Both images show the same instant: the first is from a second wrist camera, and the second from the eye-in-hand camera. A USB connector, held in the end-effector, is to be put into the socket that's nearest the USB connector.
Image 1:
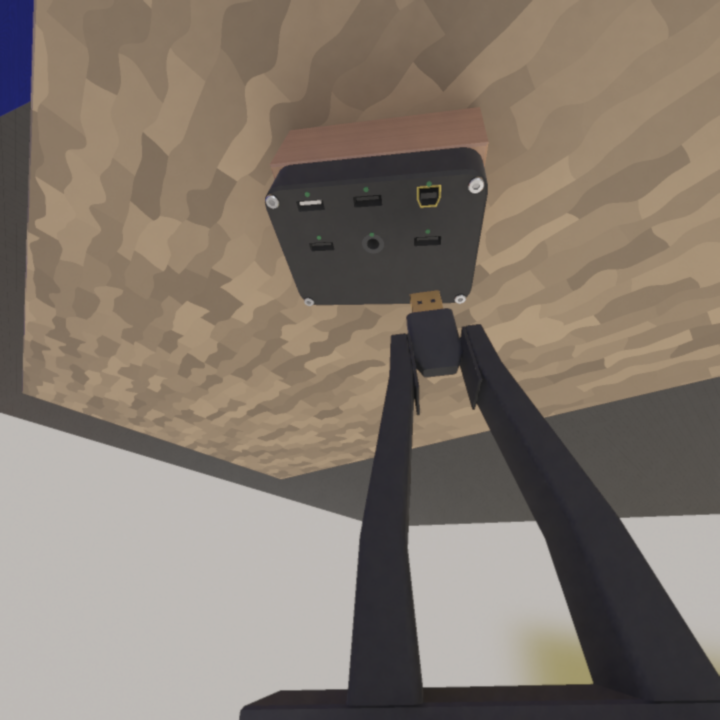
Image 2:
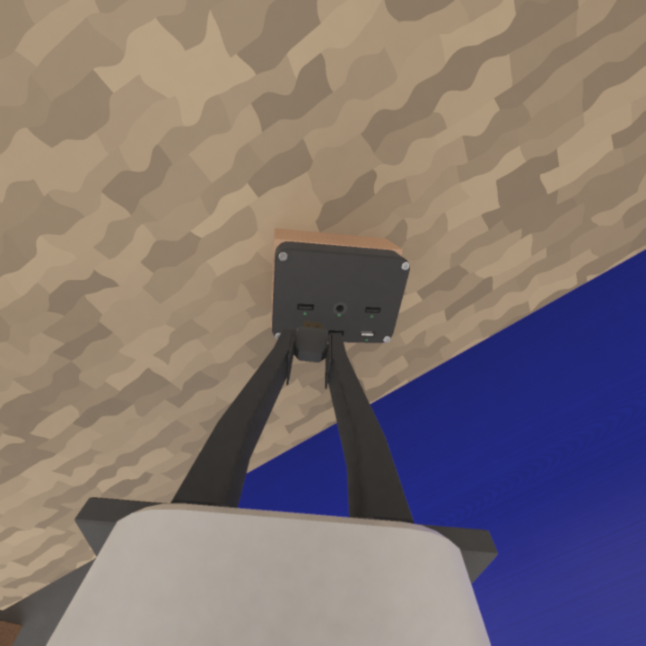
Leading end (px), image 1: (424, 295)
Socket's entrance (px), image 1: (427, 241)
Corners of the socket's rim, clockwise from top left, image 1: (414, 237), (441, 235), (440, 245), (414, 246)
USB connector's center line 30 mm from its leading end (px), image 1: (436, 354)
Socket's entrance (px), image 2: (305, 307)
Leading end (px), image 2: (312, 325)
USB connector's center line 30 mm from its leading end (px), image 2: (310, 349)
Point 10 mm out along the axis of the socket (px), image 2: (306, 313)
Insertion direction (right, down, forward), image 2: [-0.14, -0.47, 0.87]
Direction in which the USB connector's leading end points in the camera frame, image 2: [0.01, -0.42, 0.91]
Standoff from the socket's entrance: 33.3 mm
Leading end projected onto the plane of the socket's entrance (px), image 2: (307, 303)
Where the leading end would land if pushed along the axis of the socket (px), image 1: (424, 246)

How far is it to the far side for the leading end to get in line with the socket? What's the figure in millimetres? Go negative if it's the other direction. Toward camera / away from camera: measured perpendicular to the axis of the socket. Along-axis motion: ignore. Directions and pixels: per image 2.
2.6

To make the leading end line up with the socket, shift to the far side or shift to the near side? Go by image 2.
Far side

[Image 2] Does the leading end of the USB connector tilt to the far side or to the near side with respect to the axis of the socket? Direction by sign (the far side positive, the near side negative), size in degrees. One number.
5

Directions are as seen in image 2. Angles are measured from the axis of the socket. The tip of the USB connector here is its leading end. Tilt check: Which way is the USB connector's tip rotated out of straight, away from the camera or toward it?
The tip is rotated 5° away from the camera.
